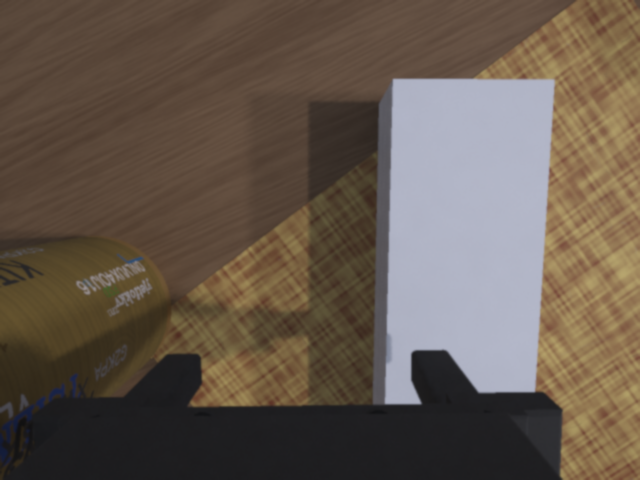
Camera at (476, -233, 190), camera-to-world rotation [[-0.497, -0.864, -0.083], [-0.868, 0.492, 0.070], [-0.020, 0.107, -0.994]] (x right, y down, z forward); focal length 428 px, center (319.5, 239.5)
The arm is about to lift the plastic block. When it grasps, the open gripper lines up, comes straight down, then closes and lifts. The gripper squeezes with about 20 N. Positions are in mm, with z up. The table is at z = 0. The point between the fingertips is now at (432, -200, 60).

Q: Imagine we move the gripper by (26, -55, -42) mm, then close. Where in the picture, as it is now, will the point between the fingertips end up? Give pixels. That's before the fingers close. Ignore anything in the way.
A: (398, 205)

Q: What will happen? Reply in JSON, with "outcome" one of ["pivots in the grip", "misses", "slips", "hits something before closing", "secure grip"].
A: {"outcome": "hits something before closing"}
